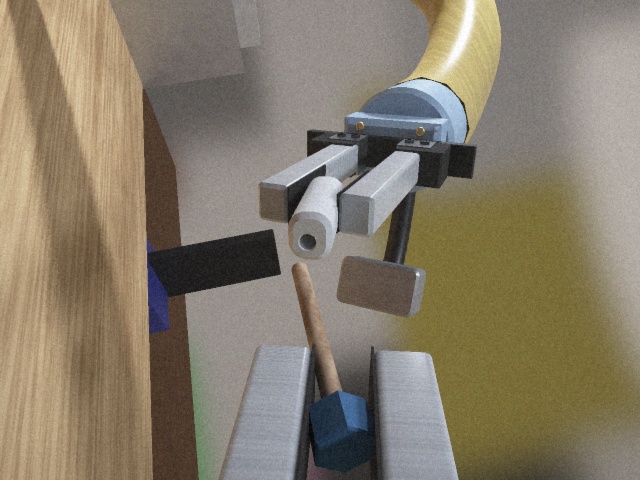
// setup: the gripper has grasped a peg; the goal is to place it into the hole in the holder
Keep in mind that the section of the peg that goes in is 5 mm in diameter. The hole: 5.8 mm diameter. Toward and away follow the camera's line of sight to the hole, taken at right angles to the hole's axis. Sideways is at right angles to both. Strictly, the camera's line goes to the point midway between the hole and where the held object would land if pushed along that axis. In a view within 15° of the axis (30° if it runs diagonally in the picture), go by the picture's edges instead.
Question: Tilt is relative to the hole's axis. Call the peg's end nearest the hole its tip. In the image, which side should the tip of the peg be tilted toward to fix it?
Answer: Right
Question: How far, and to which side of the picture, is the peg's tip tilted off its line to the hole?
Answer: 19.2° to the left
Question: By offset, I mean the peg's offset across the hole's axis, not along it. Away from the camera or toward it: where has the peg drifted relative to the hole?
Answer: Away from it
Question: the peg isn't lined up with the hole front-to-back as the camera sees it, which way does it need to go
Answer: forward, toward the camera
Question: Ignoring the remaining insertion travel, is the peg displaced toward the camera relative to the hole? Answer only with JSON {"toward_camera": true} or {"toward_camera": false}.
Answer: {"toward_camera": false}
